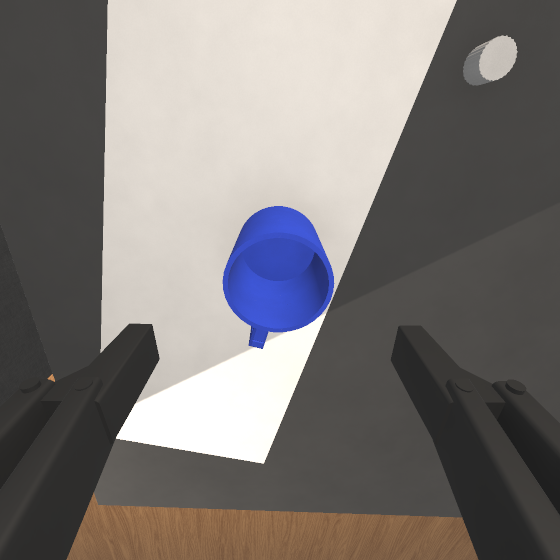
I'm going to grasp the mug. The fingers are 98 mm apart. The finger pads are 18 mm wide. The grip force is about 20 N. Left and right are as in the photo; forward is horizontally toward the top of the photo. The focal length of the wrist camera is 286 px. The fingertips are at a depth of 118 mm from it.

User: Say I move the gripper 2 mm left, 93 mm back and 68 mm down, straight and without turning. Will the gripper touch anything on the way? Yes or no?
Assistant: No

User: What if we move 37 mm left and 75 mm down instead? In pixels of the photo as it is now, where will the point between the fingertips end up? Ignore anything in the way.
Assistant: (219, 270)

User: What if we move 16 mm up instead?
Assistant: (275, 370)

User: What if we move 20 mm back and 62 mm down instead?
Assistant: (276, 306)

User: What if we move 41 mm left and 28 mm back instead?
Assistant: (185, 393)

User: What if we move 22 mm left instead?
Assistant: (221, 343)

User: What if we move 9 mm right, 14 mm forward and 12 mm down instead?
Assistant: (296, 300)

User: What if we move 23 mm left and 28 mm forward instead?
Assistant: (213, 281)

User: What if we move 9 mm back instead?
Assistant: (276, 359)
